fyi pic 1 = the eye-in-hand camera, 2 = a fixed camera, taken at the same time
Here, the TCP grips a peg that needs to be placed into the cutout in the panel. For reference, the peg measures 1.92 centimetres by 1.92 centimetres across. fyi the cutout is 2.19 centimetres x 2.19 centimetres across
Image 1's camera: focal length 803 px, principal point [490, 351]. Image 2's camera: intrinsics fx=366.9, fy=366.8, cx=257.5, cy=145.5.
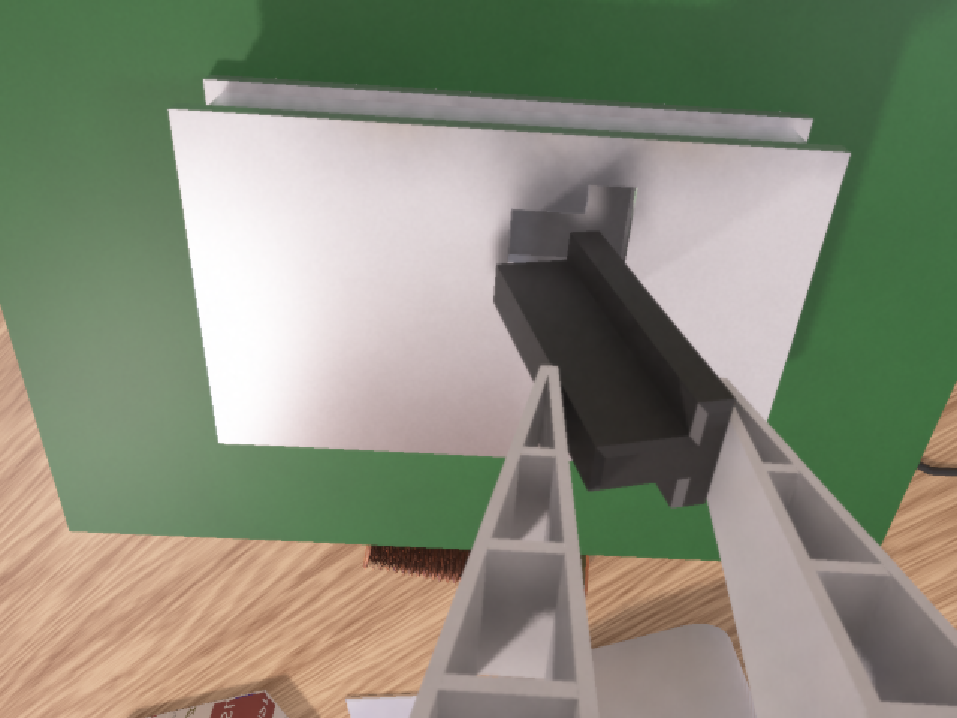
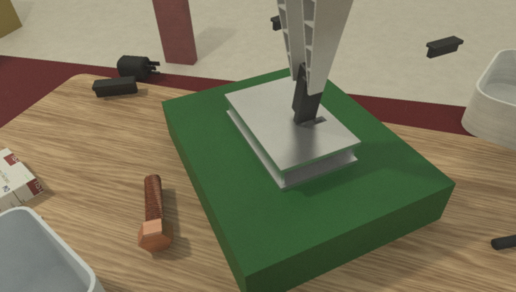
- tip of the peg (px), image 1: [542, 277]
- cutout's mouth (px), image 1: [568, 240]
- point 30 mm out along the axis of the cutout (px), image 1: [584, 322]
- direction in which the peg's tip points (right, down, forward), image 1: [-0.25, -0.55, 0.80]
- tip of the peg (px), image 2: [300, 114]
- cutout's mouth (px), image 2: [309, 117]
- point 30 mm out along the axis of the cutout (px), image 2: [311, 88]
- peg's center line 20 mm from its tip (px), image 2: [303, 99]
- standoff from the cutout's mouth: 2.5 mm
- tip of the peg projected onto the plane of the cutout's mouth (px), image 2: [300, 117]
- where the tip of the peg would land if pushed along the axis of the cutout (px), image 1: [541, 271]

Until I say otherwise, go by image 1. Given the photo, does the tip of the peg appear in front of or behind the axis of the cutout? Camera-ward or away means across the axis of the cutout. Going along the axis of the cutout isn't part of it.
behind

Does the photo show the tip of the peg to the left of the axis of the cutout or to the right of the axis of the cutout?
left

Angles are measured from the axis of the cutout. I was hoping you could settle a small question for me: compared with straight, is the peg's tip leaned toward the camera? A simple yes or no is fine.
Yes

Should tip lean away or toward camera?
away

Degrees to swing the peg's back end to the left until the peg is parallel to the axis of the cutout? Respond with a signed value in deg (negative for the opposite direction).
14

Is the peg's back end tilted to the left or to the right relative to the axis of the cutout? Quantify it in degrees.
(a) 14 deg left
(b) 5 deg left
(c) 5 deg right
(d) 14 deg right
d

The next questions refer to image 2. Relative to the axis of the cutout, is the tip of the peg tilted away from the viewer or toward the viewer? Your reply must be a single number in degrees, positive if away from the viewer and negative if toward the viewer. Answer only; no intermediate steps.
13

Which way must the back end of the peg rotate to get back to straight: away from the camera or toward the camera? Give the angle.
Away from the camera, 13°
